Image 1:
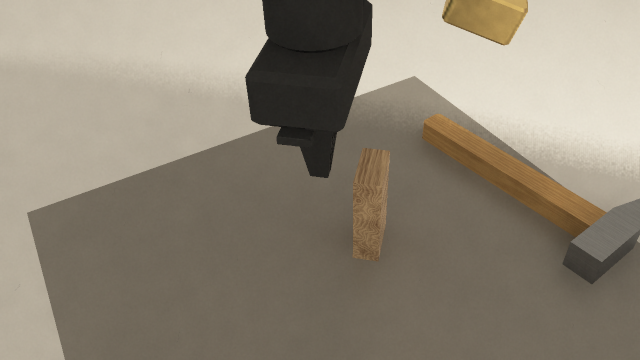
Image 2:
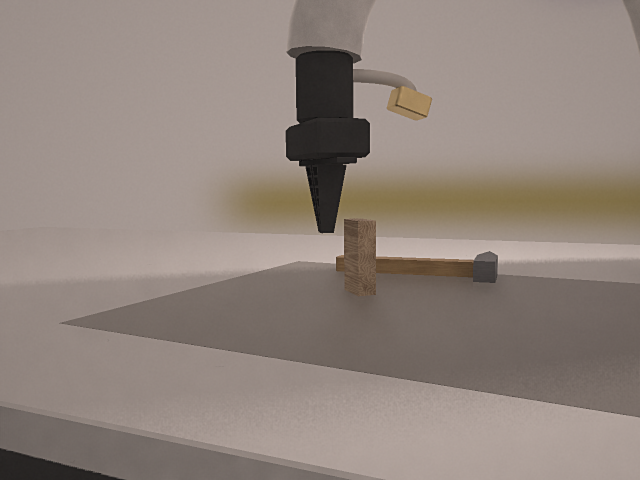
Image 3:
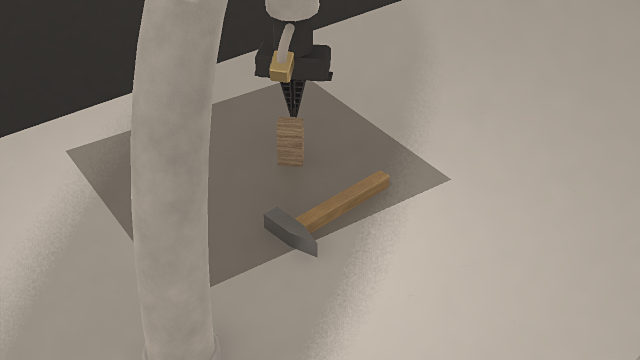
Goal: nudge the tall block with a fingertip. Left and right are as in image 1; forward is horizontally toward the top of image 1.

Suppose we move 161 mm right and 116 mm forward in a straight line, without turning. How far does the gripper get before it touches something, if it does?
About 31 mm
